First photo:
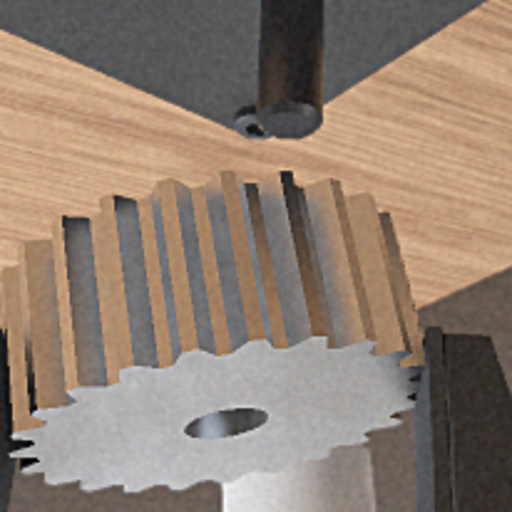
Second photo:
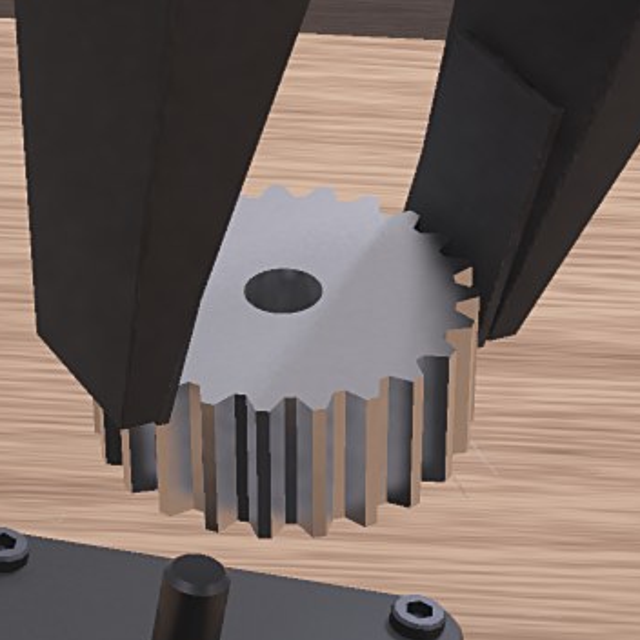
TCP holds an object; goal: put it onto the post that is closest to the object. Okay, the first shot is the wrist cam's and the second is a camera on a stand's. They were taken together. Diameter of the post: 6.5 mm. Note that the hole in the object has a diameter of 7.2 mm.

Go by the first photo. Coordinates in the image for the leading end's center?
(202, 271)

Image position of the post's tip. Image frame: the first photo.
(289, 126)

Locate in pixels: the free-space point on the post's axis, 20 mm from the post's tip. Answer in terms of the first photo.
(284, 318)

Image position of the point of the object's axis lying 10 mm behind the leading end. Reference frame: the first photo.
(219, 376)

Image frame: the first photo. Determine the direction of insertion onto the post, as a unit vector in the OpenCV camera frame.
[0.01, -0.85, 0.52]

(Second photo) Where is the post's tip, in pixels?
(198, 569)

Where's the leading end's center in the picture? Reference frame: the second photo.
(284, 415)

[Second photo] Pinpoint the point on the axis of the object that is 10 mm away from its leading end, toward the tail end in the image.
(283, 328)

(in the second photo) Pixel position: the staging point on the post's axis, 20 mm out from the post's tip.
(230, 391)

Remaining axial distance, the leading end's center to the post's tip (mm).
15.3 mm

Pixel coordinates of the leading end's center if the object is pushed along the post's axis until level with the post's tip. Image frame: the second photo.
(258, 547)

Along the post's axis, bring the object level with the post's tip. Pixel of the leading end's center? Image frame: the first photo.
(211, 127)

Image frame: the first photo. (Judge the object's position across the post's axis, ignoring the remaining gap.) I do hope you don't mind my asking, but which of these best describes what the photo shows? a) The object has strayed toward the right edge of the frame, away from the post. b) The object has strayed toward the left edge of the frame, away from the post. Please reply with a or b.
b

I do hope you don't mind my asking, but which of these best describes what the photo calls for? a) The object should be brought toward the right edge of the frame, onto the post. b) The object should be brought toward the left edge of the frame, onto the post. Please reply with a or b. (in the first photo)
a

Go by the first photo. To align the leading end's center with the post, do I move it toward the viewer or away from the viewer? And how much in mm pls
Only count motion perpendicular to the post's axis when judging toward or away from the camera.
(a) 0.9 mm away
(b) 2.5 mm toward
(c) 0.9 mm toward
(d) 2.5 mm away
c

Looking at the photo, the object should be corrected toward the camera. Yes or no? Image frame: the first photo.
Yes

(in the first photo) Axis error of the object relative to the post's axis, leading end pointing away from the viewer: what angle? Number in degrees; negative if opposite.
-0.3

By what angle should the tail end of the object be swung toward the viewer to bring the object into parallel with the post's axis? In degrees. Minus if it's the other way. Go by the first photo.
0.3

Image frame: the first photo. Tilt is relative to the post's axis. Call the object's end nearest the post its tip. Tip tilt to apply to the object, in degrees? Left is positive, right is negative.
-11.4°

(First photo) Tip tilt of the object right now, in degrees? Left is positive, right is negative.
+11.4°
